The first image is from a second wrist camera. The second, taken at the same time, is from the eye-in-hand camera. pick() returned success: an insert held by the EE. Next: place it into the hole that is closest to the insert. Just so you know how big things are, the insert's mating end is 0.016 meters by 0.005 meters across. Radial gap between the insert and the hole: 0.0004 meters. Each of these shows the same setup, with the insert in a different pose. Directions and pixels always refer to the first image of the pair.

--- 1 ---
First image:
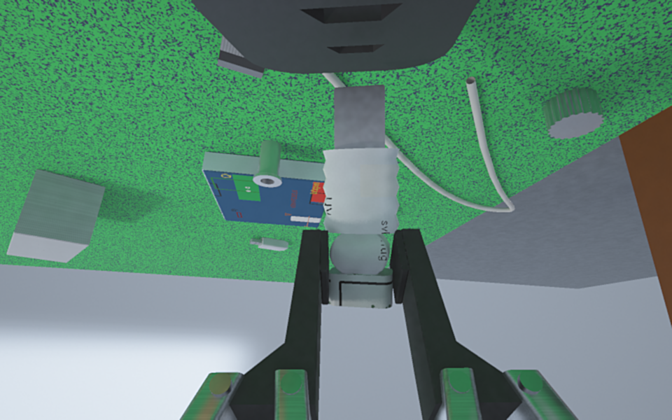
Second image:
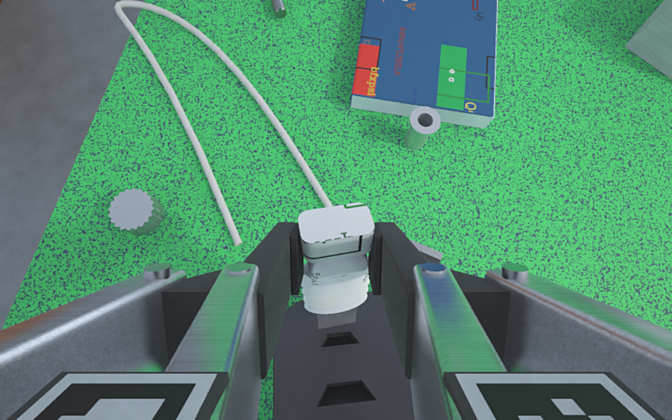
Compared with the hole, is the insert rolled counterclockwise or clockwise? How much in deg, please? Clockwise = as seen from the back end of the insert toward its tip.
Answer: 5° counterclockwise
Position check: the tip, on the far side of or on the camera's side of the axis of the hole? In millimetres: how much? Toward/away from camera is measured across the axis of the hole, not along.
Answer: 4.3 mm to the far side
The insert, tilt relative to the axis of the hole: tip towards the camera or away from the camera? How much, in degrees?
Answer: 0°
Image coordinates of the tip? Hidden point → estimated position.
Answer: (360, 88)
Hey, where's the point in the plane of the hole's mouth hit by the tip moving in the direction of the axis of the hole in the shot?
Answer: (359, 54)
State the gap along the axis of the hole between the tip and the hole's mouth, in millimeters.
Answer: 10.5

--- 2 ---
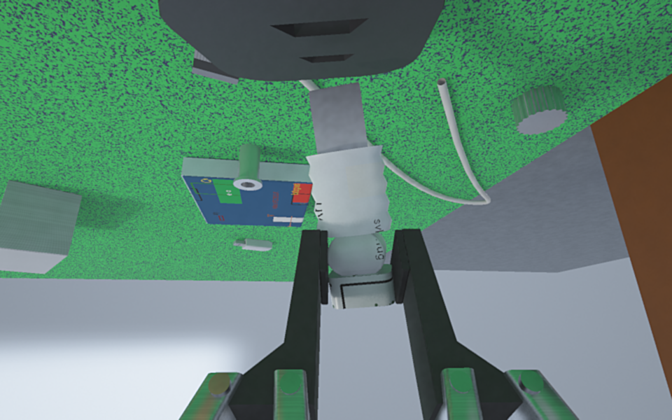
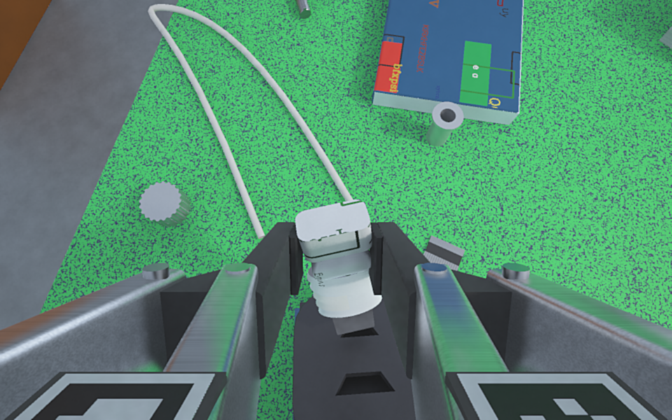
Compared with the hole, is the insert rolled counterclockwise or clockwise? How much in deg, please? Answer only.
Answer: 7° counterclockwise
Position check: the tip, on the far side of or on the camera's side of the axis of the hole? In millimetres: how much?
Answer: 1.8 mm to the camera's side
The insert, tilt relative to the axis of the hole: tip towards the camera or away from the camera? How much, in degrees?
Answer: 2° towards
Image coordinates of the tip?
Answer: (334, 88)
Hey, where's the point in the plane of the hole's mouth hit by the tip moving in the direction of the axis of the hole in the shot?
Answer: (333, 56)
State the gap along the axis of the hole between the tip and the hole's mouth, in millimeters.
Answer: 9.6
